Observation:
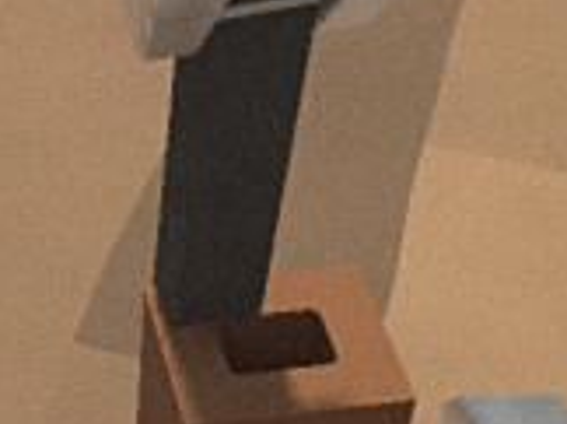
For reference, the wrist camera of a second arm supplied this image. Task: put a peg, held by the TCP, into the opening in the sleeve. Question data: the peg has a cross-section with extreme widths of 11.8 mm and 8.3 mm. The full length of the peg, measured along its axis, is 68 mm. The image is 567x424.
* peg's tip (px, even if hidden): [206, 299]
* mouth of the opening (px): [275, 341]
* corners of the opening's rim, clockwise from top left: [211, 319], [318, 307], [340, 363], [230, 376]
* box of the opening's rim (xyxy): [211, 307, 340, 376]
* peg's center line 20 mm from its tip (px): [223, 182]
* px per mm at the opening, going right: 8.4
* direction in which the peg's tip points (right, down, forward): [0.01, 0.61, 0.79]
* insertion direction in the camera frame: [0.02, 0.69, 0.73]
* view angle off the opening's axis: 46 degrees
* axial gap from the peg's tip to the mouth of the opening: 0.6 mm
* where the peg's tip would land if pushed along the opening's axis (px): [206, 302]
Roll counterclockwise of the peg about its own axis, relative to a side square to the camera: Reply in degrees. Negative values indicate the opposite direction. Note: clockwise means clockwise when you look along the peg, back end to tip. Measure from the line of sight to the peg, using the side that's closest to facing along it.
25
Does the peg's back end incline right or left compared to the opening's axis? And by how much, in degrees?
right, 2 degrees
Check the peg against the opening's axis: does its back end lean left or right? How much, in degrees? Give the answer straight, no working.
right, 2 degrees
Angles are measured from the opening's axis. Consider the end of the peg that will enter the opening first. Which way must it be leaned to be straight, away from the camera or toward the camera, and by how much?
Toward the camera, 6°
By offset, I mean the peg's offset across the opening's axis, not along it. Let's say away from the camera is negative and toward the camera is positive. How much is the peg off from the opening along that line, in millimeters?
-5.5 mm
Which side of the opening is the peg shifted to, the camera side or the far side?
The far side, 5.5 mm.
